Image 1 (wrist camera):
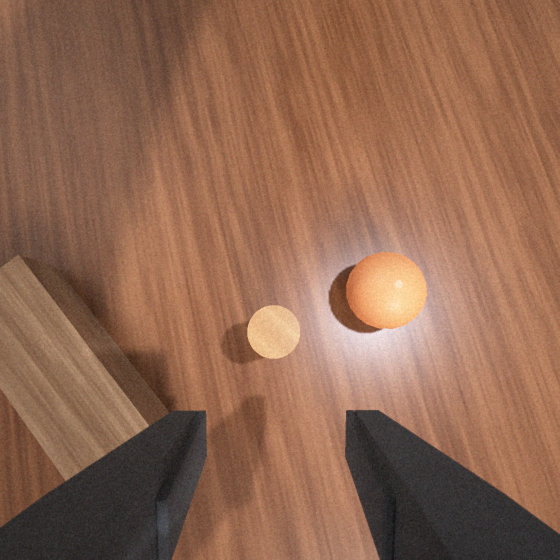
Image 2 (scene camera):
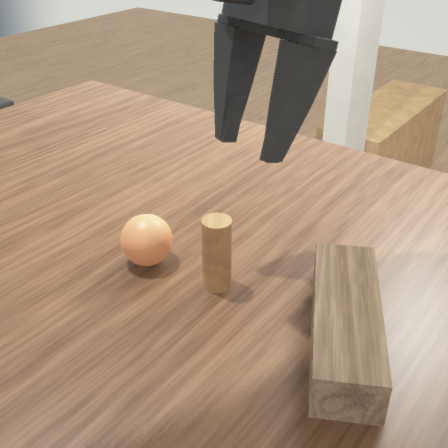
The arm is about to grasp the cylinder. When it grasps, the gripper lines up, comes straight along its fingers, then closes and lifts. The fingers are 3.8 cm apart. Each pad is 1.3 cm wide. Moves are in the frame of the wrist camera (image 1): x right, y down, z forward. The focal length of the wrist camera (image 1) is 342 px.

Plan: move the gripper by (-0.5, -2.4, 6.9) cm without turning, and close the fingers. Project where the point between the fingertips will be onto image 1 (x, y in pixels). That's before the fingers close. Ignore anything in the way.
(267, 317)

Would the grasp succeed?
Yes

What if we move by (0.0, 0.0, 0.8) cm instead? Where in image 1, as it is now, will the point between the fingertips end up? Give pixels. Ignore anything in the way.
(276, 420)

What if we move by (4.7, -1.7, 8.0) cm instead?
(369, 330)
